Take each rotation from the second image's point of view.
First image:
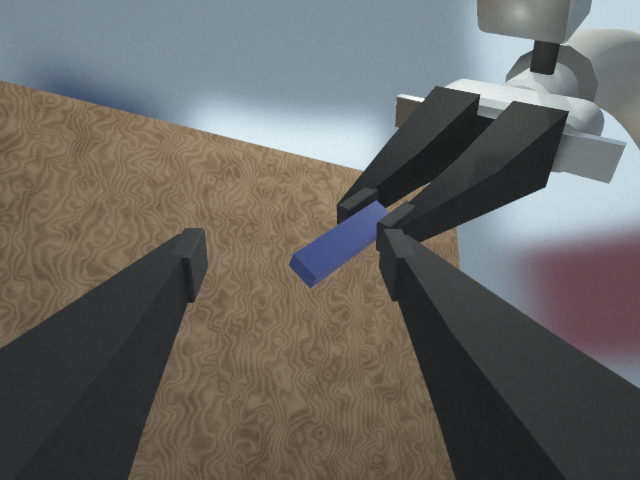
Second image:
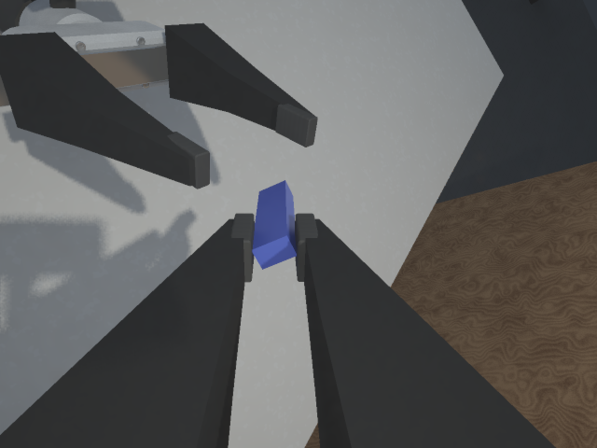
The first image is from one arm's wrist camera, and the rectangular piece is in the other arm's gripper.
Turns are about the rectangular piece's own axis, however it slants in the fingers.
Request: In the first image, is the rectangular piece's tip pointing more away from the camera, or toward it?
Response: toward
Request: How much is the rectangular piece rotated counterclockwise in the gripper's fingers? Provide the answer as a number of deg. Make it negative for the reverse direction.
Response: 26
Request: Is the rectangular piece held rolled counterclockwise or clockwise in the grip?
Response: counterclockwise
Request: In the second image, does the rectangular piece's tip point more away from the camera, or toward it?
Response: away
